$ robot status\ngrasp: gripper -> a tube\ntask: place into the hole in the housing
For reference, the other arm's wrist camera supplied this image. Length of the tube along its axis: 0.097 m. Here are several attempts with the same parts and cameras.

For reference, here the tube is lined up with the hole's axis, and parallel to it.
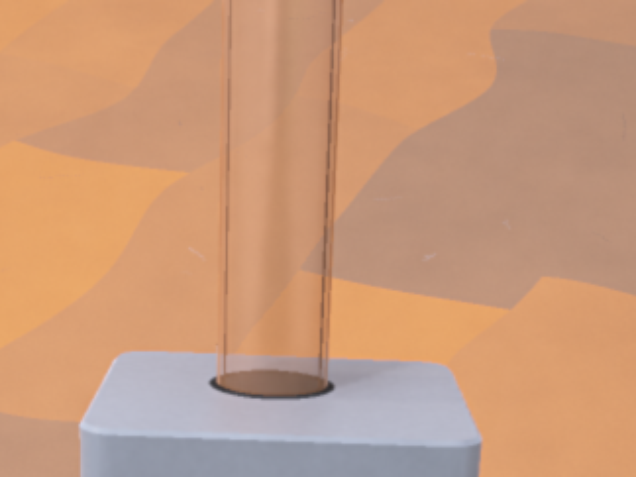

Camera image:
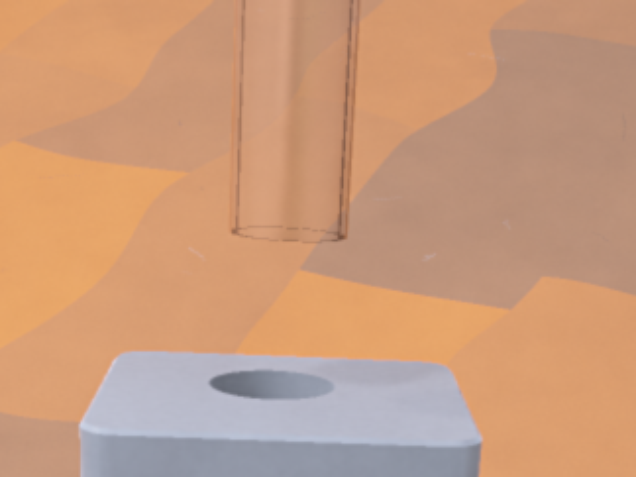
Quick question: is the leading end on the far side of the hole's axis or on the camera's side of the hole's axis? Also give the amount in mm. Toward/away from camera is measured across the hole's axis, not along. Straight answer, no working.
Camera's side, 4.2 mm

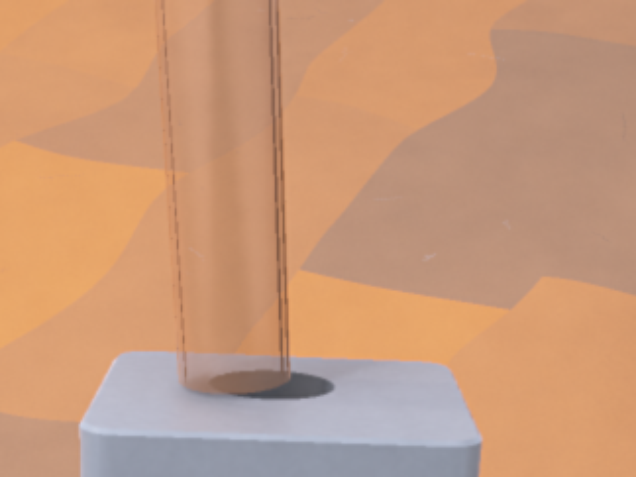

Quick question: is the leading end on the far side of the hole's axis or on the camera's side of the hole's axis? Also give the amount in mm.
Camera's side, 1.2 mm

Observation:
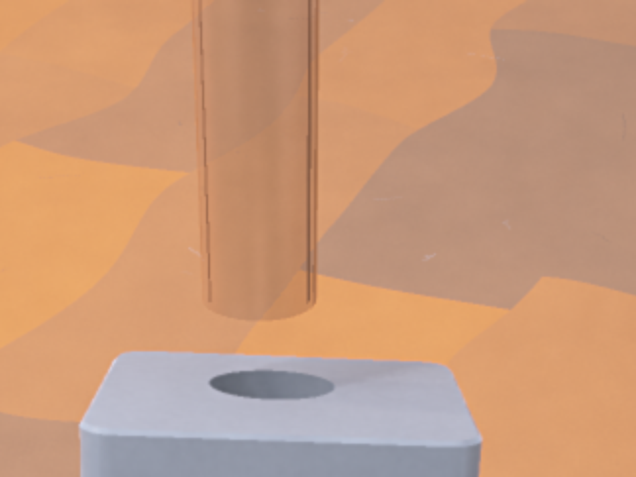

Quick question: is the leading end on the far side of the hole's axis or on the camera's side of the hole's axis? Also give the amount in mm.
Camera's side, 1.5 mm
